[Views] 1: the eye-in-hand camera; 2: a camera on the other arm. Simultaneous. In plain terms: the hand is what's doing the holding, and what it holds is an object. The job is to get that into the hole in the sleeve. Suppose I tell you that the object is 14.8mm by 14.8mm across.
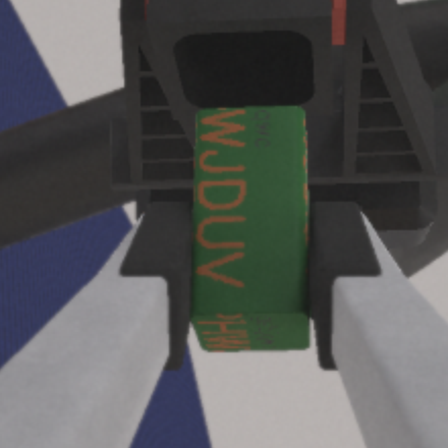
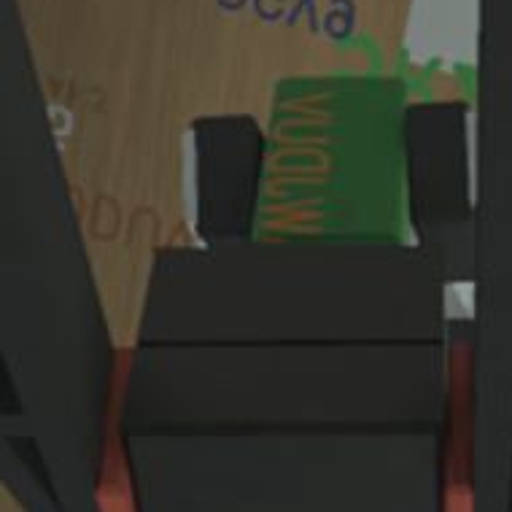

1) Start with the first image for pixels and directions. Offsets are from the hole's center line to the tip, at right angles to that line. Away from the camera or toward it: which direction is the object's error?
Toward the camera.
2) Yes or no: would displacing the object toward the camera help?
No
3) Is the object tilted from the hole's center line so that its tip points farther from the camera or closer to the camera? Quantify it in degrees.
0°
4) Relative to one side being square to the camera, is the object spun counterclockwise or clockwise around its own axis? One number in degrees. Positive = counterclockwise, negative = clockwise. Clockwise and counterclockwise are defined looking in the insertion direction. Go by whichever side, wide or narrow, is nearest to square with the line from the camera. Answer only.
+5
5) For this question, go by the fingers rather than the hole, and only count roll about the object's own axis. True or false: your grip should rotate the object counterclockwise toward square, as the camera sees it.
False
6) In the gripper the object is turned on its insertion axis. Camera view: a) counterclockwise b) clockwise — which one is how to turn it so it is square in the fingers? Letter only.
b
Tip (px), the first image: (253, 134)
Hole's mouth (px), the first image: (246, 72)
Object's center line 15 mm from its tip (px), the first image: (252, 231)
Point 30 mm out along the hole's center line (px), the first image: (244, 259)
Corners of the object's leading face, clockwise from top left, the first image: (194, 108), (304, 104), (307, 158), (207, 161)
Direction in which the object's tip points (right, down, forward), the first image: [0.00, -0.91, 0.41]
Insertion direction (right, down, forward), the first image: [0.00, -0.91, 0.41]
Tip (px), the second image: (330, 296)
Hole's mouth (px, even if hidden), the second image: (309, 357)
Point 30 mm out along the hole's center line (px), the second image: (326, 176)
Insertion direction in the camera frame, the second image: [0.01, 0.68, -0.73]
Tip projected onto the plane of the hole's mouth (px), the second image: (324, 373)
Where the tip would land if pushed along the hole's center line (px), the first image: (253, 64)
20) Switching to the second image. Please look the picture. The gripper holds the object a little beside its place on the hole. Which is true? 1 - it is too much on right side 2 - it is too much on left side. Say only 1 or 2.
1
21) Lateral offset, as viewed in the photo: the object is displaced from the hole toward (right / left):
Right
